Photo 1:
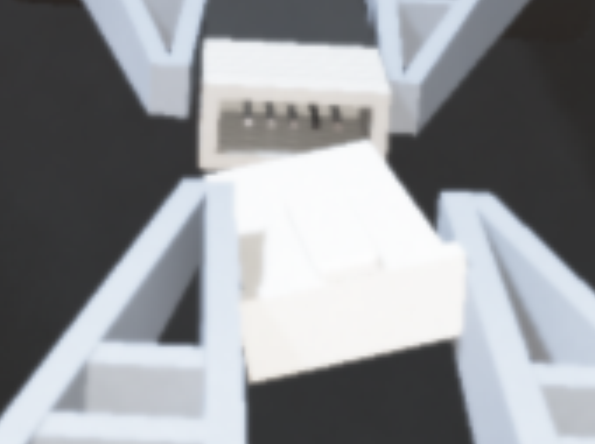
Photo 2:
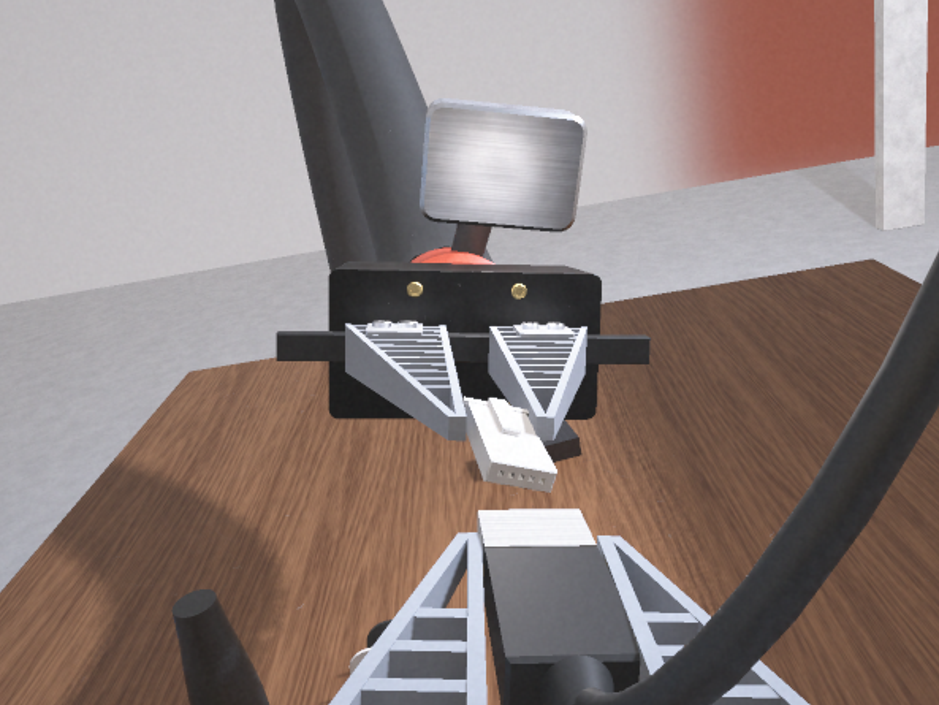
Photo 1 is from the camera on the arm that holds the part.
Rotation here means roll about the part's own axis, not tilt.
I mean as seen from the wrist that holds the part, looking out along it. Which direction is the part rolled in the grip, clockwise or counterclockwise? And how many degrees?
Counterclockwise, 14°
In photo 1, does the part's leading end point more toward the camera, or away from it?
Away
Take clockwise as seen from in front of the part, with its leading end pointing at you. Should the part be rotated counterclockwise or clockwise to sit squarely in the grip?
Counterclockwise
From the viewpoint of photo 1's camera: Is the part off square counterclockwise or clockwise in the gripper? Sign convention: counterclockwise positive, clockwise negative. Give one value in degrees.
14
